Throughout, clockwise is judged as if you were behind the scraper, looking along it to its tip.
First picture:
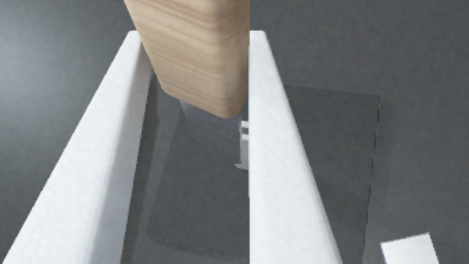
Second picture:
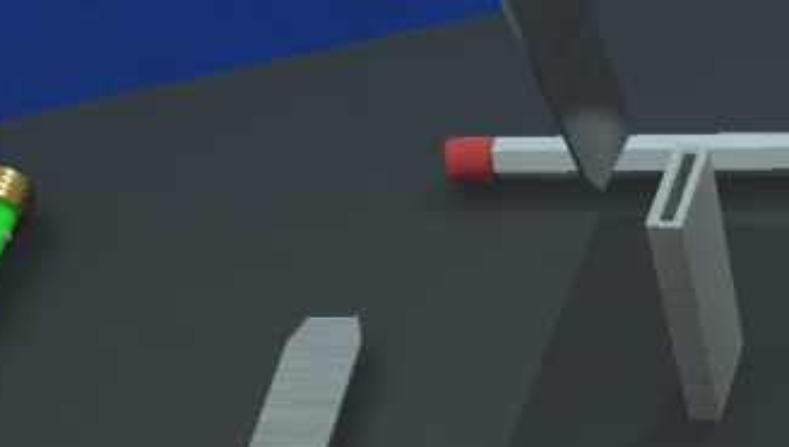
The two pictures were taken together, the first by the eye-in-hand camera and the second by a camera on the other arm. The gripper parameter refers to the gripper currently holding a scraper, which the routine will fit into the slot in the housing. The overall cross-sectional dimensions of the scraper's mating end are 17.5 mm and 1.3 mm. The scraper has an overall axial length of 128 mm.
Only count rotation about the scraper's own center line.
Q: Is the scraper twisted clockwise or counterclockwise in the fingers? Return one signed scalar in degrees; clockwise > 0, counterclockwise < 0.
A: +24
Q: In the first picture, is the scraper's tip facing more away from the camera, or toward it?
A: Away
